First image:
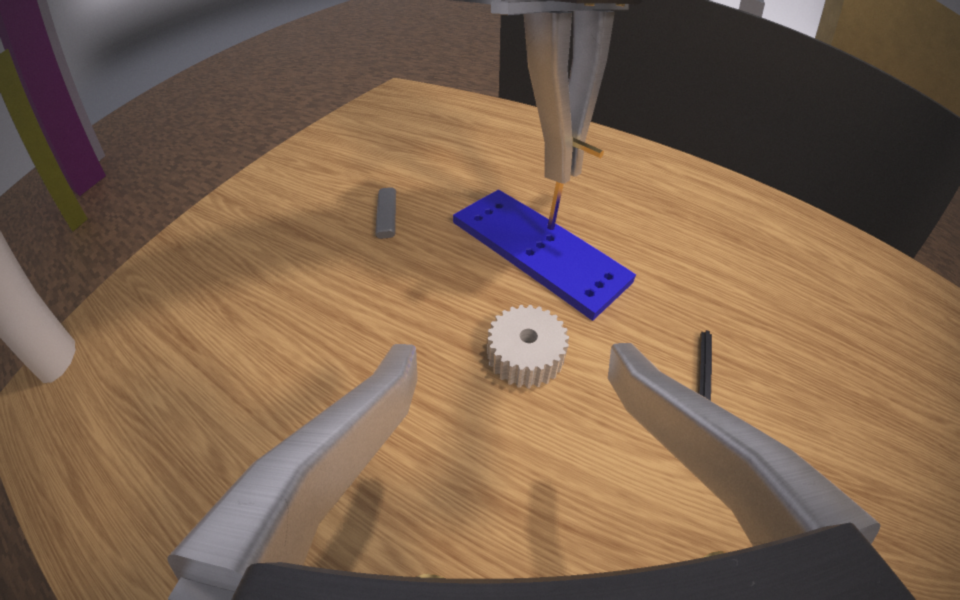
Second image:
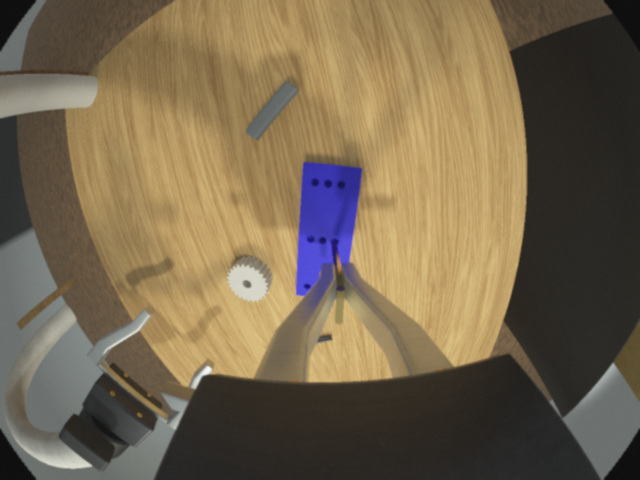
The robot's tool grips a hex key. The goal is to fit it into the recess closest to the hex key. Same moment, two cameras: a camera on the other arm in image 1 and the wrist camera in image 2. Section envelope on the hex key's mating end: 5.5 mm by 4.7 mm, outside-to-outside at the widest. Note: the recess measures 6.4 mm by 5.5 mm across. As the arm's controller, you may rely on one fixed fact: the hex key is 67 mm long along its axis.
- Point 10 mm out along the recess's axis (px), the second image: (334, 246)
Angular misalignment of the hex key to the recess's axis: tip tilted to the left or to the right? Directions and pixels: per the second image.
Left
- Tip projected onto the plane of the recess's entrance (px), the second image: (334, 241)
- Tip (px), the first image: (550, 228)
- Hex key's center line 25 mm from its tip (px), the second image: (336, 259)
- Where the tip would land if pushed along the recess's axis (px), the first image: (549, 237)
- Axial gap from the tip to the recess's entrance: 0.0081 m
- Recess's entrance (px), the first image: (550, 237)
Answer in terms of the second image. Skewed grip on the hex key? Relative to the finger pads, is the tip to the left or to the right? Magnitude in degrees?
0°
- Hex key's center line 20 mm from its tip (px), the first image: (555, 202)
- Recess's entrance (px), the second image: (334, 242)
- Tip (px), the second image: (334, 245)
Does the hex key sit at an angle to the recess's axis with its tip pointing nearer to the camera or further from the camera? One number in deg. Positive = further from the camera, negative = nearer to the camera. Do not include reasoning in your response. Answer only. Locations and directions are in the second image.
0
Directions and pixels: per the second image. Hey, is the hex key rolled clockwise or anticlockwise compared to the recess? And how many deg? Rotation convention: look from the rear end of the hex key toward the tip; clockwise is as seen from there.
Unclear from this view: probably between 3° clockwise and 34° anticlockwise. A closer look or another angle would help.
